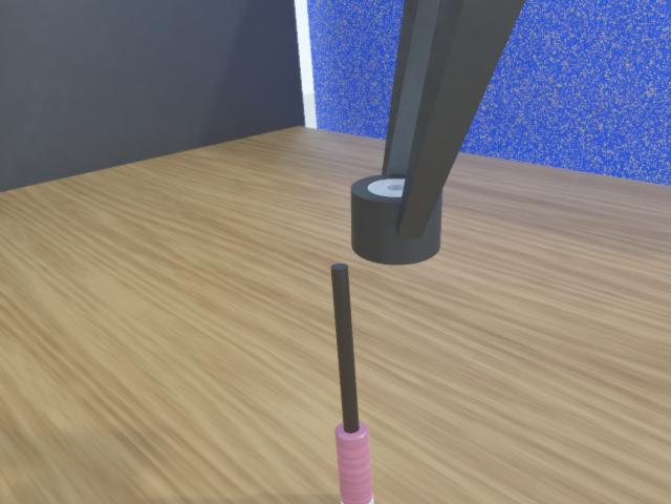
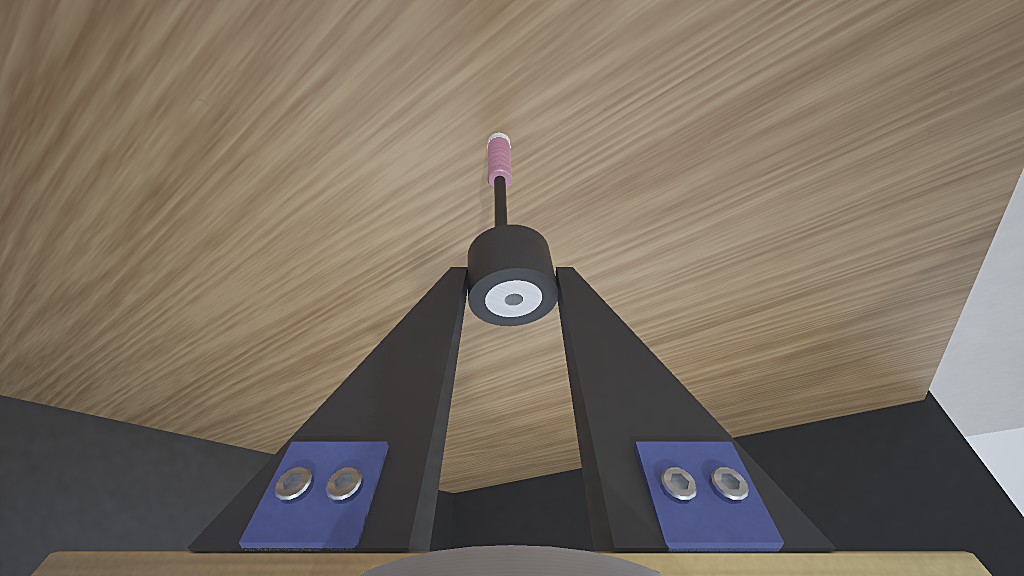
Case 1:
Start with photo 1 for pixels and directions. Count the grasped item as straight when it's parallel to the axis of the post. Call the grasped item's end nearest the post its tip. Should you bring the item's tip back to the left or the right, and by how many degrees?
The right, 3°
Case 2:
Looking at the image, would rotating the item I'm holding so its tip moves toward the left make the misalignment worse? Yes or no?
Yes
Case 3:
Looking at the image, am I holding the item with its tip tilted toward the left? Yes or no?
Yes
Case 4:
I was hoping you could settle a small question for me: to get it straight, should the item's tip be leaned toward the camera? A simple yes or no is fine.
Yes
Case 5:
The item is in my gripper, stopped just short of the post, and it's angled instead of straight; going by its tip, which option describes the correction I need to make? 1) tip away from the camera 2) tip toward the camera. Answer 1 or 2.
2
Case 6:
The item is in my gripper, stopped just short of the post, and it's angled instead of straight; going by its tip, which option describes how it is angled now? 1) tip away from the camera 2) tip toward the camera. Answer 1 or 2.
1
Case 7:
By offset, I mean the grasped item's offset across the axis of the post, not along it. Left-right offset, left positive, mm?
-18.9 mm
